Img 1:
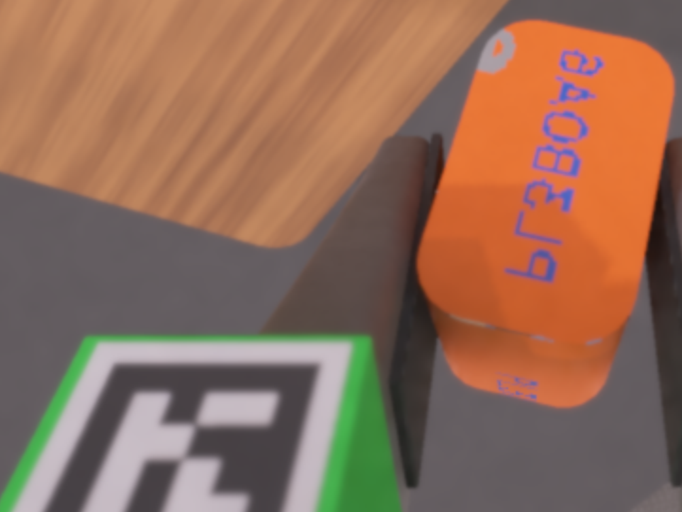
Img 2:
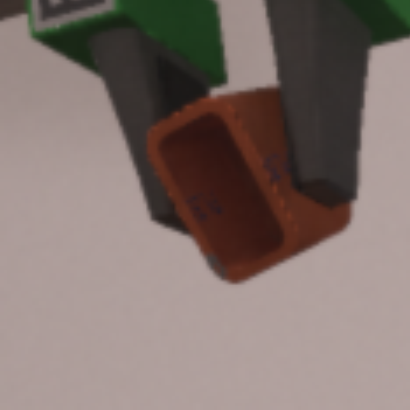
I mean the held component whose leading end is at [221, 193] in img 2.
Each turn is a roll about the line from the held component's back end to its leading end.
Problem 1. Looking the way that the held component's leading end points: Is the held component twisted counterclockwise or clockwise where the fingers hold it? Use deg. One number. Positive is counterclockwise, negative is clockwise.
-13
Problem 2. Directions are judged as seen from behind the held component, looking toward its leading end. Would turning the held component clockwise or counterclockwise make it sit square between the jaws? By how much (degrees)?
Counterclockwise, 13°
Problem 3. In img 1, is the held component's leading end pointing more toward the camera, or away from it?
Away
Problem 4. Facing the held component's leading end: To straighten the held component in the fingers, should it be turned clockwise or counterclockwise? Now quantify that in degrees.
Clockwise, 13°
